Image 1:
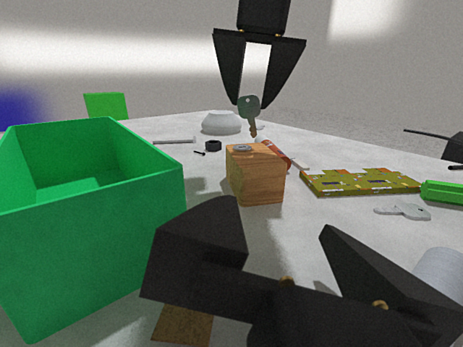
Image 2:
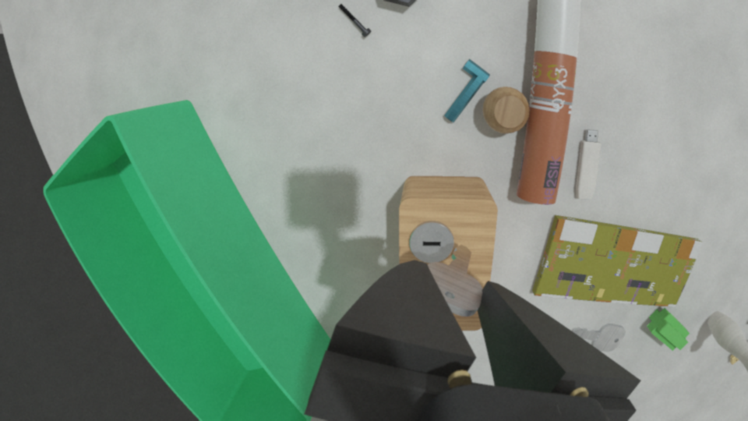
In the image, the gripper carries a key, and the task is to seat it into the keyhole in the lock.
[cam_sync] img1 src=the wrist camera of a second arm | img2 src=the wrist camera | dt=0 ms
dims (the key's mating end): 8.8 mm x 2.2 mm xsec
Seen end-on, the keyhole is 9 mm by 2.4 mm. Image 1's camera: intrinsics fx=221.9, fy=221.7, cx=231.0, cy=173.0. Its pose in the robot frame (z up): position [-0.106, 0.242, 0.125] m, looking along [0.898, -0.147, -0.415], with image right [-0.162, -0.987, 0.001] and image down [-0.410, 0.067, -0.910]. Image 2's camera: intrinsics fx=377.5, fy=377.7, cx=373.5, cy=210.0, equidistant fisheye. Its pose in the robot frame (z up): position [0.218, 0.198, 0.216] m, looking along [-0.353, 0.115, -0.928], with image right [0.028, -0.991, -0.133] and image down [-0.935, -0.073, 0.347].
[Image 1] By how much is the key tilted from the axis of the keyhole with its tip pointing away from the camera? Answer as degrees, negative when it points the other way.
4
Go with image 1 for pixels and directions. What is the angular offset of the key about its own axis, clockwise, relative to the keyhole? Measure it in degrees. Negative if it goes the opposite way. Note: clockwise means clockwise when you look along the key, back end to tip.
20
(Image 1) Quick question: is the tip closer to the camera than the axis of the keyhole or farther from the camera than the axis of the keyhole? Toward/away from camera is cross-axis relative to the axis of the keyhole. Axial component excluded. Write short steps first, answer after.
Image 1: tip at (253, 137), keyhole at (242, 147)
Image 2: tip at (463, 247), keyhole at (431, 243)
Let g be the gap along the axis, d the offset away from image 1's camera, and s the offset to the right in image 1
s ≈ 13.2 mm
In image 1 it looks 11.1 mm out along the axis: 0.95 g + 0.3 d - 0.01 s = 11.1
In image 2 it looks 2.1 mm out along the axis: 0.43 g - 0.85 d + 0.3 s = 2.1
Solving: g = 9.6 mm, d = 7.0 mm
Answer: farther
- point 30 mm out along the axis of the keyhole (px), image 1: (242, 121)
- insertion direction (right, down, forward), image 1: [0.00, 0.91, 0.42]
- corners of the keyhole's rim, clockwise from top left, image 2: (422, 241), (440, 241), (440, 246), (422, 245)
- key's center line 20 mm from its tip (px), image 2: (457, 267)
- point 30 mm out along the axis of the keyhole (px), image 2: (432, 273)
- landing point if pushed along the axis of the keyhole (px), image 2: (461, 239)
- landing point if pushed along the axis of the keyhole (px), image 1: (253, 145)
